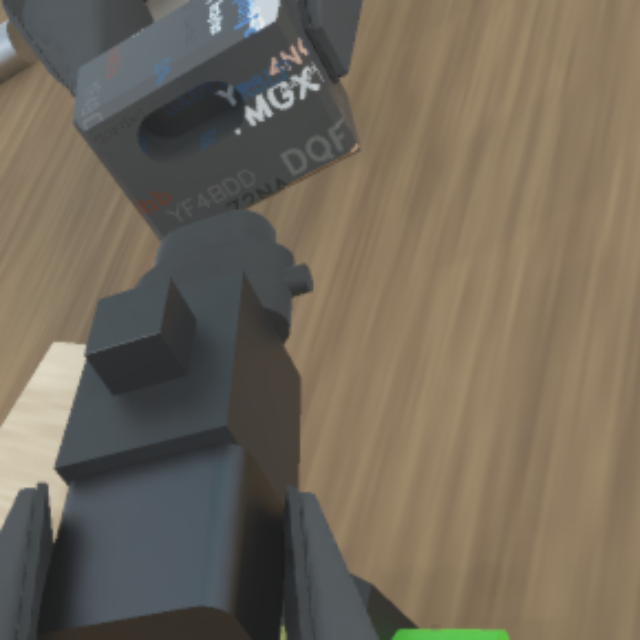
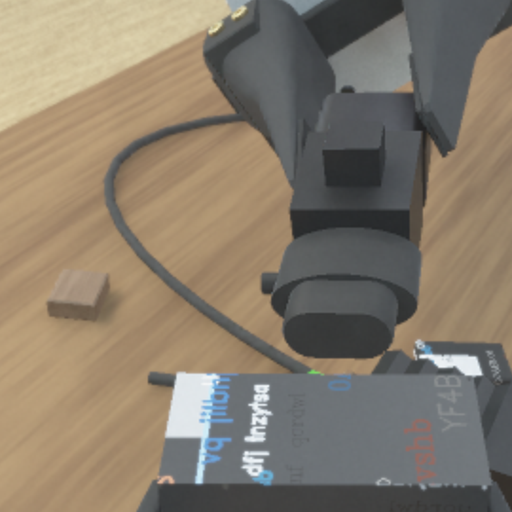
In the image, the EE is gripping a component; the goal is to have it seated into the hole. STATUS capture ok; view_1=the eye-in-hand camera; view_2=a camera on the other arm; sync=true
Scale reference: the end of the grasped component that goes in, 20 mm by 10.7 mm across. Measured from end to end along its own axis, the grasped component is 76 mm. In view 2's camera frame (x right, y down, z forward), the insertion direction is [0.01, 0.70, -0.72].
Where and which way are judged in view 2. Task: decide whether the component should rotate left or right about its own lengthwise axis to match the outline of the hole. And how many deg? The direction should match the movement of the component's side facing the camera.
5.1° right
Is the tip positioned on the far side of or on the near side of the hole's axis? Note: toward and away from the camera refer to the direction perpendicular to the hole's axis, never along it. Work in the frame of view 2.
Far side
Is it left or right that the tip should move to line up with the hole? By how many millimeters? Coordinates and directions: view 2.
0.5 mm right
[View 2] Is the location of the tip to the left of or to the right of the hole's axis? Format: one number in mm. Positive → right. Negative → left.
-0.5
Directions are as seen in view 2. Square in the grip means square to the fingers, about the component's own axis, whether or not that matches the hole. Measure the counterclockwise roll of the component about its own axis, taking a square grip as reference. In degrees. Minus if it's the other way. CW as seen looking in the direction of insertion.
27.4
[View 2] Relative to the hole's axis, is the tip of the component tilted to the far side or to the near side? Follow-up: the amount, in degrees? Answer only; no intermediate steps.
1.4° to the far side
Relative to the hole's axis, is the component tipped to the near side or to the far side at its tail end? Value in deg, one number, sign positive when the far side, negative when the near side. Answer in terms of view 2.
-1.4
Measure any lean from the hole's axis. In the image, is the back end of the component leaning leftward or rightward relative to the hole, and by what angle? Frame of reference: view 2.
Rightward, 7.4°
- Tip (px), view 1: (217, 244)
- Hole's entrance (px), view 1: (191, 123)
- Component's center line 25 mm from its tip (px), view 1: (200, 351)
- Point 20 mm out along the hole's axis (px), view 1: (193, 186)
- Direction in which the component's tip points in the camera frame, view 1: [0.12, -0.73, 0.67]
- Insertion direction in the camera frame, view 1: [-0.01, -0.71, 0.70]
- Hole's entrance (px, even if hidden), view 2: (340, 419)
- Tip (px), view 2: (337, 336)
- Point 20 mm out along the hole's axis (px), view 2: (339, 336)
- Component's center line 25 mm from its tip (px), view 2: (352, 254)
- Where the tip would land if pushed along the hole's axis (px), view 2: (338, 451)
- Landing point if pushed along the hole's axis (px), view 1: (211, 152)
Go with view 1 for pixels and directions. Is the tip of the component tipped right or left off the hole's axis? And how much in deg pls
7.2° right
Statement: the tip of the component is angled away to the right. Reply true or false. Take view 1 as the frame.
true
